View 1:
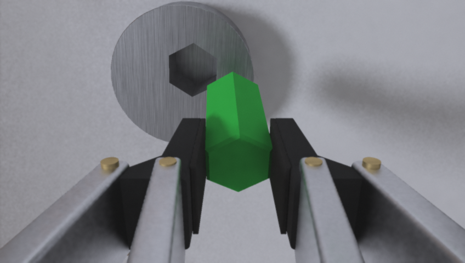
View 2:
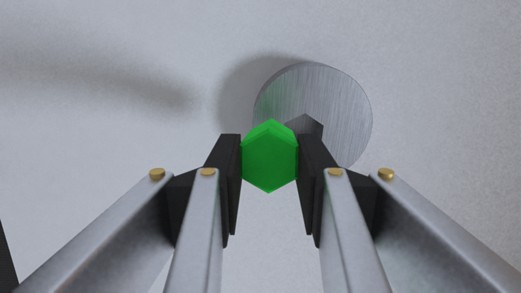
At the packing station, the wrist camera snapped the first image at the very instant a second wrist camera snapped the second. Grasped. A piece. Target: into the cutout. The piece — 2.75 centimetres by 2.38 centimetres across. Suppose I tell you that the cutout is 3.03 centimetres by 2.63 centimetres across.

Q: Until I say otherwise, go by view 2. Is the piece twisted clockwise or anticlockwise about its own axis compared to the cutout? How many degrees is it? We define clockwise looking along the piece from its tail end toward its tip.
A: Anticlockwise, 4 degrees

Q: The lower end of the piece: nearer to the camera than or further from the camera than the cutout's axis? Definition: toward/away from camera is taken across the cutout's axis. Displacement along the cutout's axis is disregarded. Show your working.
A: View 2: tip at [271, 142], cutout at [302, 135]
View 1: tip at [232, 96], cutout at [192, 70]
Let g be the gap along the axis, d the offset away from view 2's camera, and s the offset to the right in view 2
s ≈ -19.8 mm
In view 2 it looks -3.0 mm out along the axis: 0.33 g + 0.93 d + 0.14 s = -3.0
In view 1 it looks 3.8 mm out along the axis: 0.26 g - 0.75 d + 0.61 s = 3.8
Solving: g = 29.8 mm, d = -10.8 mm
So: Nearer

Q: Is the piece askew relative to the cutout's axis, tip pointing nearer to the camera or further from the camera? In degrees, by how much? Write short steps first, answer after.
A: If it were straight, the piece would be seen about 19° from end-on
It's seen about 9° from end-on
Its tail end leans 19 - 9 = 10° nearer to the camera, so its tip points further from the camera
So: Further, 10 degrees
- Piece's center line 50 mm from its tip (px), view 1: [238, 161]
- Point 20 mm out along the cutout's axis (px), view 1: [188, 80]
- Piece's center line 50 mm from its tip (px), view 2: [268, 160]
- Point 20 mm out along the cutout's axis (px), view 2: [306, 145]
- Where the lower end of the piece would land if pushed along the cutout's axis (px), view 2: [270, 127]
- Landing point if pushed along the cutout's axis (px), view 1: [232, 80]

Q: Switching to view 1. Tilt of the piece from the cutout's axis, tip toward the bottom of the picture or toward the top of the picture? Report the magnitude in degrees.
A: Up, 10 degrees

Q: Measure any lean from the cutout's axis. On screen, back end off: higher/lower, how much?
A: Lower, 10°

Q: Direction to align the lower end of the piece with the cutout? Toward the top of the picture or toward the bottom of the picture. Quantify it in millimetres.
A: Up, 5.4 mm
